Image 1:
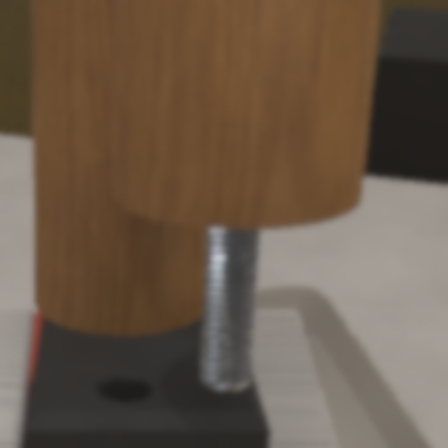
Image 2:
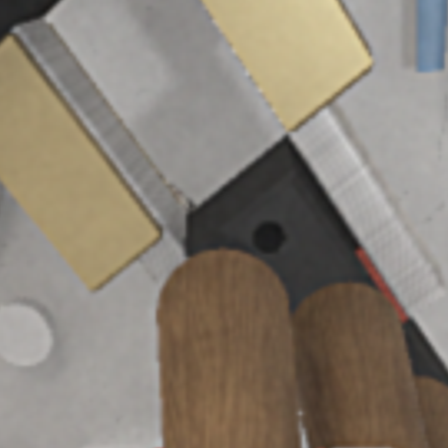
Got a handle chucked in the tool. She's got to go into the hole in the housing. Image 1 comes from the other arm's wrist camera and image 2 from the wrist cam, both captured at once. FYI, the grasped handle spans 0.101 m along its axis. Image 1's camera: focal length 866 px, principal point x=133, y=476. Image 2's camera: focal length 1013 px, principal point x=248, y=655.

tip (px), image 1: x=225, y=380
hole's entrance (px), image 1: x=125, y=387
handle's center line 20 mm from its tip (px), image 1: x=235, y=210
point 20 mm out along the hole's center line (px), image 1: x=127, y=221
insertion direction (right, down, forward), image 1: [-0.02, 0.84, 0.55]
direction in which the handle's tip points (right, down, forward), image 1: [0.01, 0.84, 0.55]
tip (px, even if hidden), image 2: x=219, y=271
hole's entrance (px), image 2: x=269, y=238
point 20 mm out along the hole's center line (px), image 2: x=273, y=278
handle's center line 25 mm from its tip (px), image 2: x=223, y=322
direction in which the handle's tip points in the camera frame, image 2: [-0.05, -0.68, 0.74]
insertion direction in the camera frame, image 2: [-0.03, -0.69, 0.72]
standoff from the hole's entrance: 1.8 mm
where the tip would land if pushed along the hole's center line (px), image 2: x=219, y=267
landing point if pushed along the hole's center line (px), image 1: x=224, y=393

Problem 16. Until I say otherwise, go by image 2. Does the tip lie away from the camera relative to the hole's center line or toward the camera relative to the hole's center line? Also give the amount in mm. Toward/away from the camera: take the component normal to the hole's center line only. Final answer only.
away, 5.4 mm

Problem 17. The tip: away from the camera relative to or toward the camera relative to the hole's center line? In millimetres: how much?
away, 5.4 mm

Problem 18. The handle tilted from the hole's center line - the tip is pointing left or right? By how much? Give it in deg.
left, 1°

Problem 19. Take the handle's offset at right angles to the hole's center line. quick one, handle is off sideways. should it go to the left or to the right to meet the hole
to the right

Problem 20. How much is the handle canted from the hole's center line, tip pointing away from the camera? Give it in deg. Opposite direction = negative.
1
